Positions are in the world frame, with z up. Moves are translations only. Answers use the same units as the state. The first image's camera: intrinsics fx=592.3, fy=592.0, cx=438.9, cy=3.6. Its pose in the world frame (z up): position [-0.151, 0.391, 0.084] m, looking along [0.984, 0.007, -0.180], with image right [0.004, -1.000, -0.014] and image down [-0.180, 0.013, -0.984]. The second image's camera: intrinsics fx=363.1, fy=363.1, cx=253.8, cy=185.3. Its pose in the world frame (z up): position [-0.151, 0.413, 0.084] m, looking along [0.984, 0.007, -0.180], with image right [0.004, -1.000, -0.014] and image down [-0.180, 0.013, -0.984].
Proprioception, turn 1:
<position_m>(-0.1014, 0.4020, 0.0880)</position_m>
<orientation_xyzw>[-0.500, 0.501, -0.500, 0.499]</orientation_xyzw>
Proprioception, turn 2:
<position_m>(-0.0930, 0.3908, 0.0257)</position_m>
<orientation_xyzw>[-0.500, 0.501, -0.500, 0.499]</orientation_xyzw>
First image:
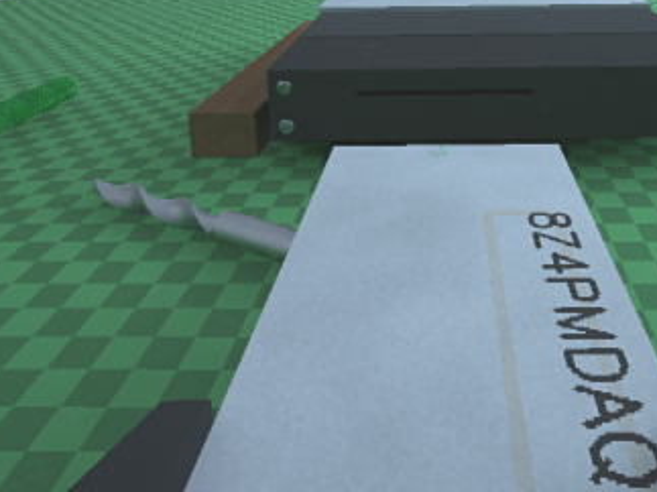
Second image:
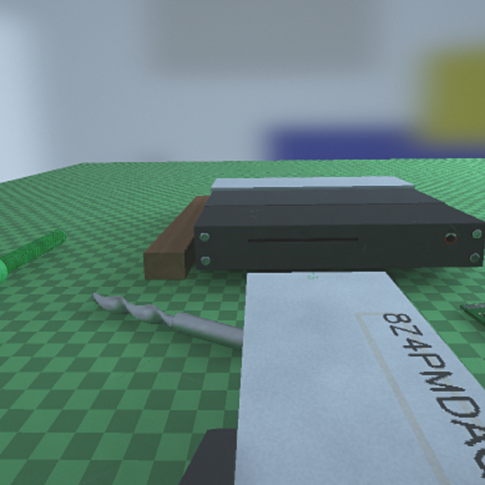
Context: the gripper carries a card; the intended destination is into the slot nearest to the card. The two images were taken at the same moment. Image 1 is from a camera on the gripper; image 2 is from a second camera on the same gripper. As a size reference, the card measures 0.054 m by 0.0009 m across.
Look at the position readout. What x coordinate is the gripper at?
-0.0930

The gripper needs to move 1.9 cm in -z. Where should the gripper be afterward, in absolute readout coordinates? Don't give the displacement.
(-0.0930, 0.3908, 0.0067)

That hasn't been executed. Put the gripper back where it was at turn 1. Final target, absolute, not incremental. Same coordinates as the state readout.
(-0.1014, 0.4020, 0.0880)
